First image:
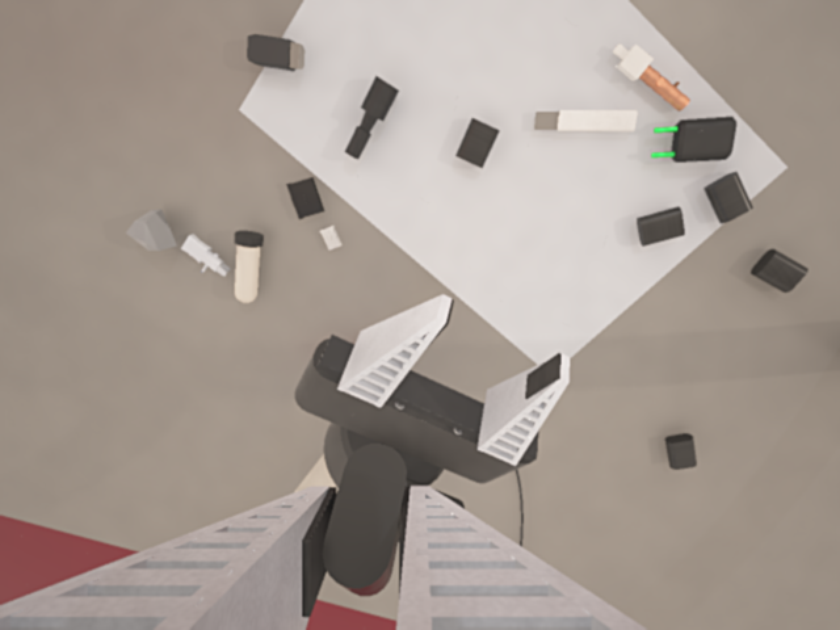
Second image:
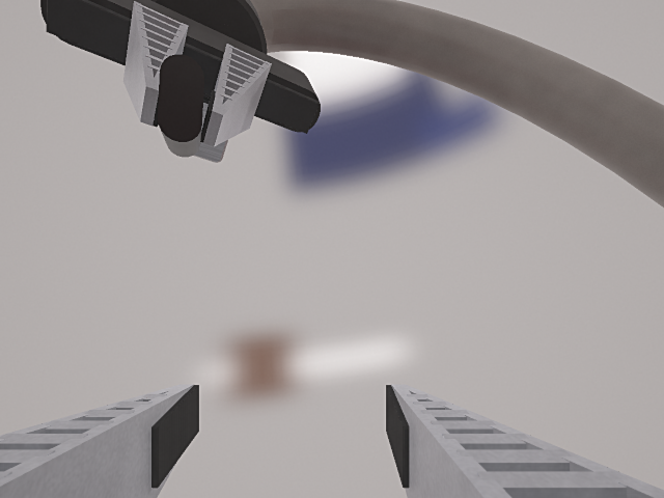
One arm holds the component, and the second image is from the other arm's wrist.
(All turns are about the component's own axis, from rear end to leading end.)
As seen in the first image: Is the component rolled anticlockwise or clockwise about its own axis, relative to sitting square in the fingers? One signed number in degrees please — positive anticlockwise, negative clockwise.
-11

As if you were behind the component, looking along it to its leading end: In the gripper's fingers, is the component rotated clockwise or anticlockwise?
Clockwise

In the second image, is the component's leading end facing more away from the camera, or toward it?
Toward

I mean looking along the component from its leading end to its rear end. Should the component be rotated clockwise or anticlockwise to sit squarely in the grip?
Clockwise

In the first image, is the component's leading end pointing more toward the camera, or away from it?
Away
